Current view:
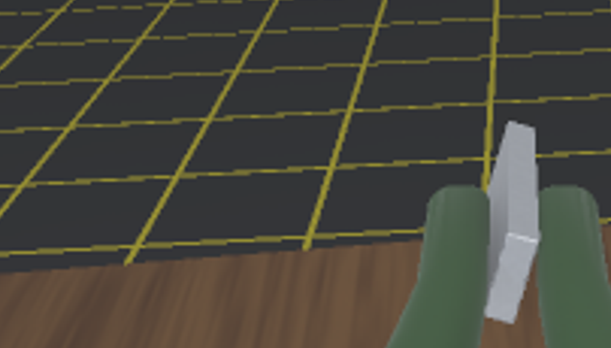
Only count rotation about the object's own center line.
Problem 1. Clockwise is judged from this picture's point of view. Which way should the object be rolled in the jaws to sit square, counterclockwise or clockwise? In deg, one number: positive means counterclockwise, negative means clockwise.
16
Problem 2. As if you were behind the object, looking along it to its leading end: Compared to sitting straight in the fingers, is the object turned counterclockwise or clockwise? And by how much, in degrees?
16° clockwise
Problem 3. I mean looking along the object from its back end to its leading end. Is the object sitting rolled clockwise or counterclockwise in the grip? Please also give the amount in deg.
16° clockwise
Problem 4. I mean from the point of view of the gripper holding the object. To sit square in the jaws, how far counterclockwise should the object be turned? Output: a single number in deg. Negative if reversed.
16
